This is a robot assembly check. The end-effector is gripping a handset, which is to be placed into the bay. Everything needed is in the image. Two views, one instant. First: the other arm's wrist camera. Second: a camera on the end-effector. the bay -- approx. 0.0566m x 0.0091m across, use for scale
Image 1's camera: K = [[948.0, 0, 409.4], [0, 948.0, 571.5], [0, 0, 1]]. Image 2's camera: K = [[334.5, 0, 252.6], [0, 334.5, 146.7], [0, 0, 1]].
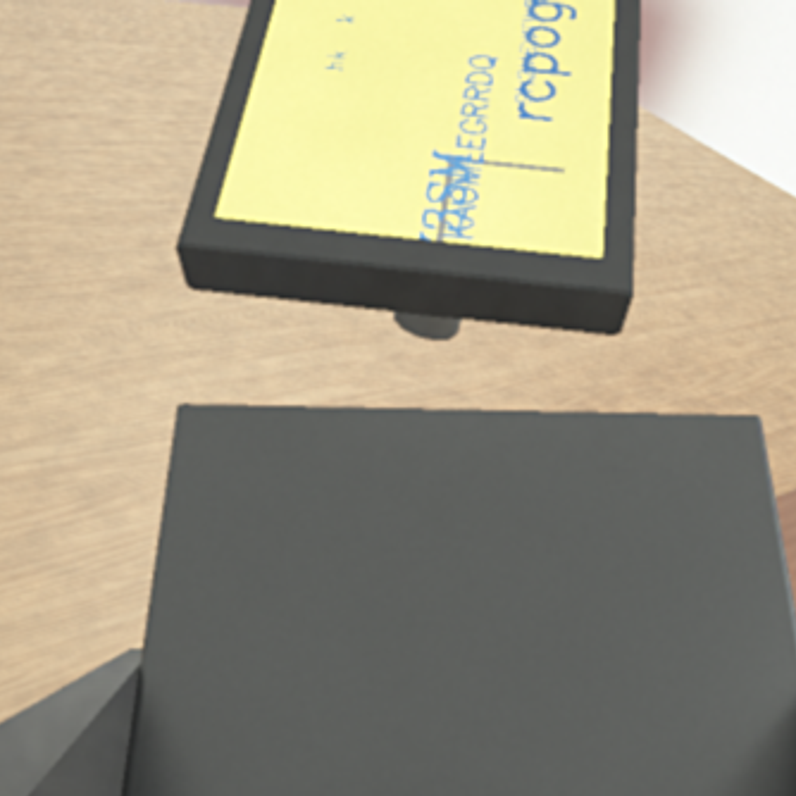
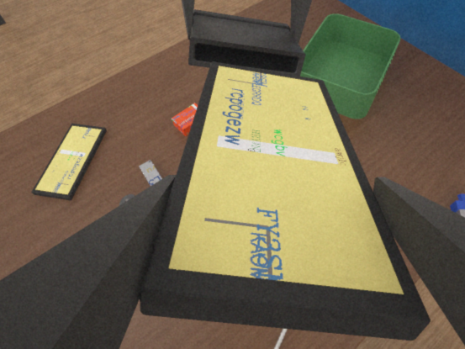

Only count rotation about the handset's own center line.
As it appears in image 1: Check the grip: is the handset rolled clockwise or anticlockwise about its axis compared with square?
Anticlockwise
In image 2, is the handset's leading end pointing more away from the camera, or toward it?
Away
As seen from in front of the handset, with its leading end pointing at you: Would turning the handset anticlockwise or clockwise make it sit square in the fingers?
Clockwise
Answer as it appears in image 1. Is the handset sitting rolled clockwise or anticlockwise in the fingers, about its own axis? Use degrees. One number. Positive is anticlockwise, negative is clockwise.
9
